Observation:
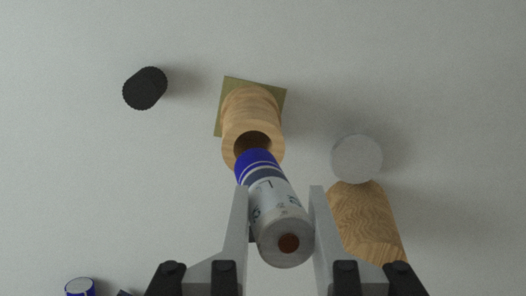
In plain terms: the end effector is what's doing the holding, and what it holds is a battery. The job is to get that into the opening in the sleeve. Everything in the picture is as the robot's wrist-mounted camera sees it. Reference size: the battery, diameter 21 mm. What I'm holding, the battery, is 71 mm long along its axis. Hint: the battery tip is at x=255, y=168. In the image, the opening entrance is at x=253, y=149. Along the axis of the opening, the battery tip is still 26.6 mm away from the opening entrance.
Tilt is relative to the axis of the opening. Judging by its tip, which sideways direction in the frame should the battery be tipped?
Right

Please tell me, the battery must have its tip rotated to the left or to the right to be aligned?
To the right.

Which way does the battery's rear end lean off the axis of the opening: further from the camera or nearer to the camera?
nearer

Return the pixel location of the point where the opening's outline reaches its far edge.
x=255, y=167

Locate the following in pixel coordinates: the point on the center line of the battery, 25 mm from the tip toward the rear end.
x=264, y=188

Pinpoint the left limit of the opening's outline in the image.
x=233, y=151

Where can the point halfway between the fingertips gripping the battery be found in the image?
x=278, y=207

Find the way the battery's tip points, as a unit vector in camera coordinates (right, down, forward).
[-0.17, -0.32, 0.93]

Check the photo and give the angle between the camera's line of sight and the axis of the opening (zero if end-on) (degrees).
23°

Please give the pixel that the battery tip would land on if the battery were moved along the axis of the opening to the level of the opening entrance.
x=253, y=147

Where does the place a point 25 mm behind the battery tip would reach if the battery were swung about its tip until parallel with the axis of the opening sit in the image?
x=258, y=192
